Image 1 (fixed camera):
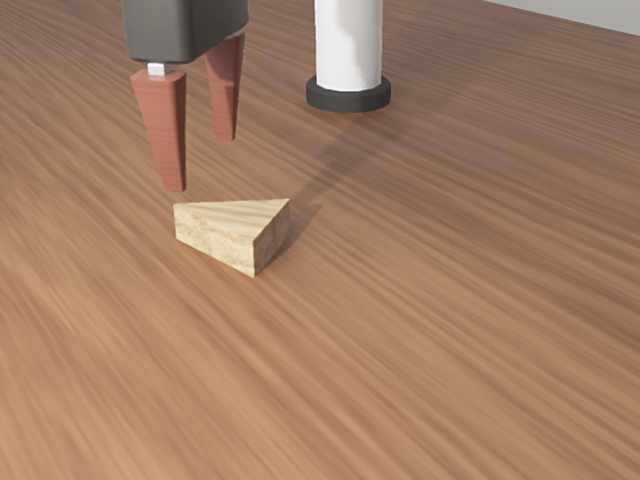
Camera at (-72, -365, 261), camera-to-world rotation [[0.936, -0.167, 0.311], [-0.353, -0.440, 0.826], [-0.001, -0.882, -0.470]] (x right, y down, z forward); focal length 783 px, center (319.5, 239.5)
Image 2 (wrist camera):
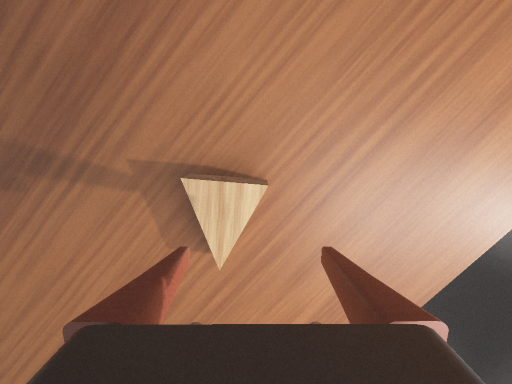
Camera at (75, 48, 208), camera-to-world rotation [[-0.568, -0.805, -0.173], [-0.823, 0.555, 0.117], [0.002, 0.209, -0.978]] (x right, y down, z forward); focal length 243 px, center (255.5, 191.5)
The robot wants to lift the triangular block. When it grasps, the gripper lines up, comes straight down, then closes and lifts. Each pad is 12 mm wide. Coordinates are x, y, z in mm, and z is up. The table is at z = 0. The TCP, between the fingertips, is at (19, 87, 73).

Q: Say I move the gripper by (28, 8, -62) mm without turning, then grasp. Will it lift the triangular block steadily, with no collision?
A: Yes.

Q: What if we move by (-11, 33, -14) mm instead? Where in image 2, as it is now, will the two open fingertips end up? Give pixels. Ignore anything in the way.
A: (166, 283) and (282, 283)

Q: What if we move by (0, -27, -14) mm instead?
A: (229, 222) and (351, 222)

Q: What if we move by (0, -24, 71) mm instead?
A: (189, 322) and (450, 322)
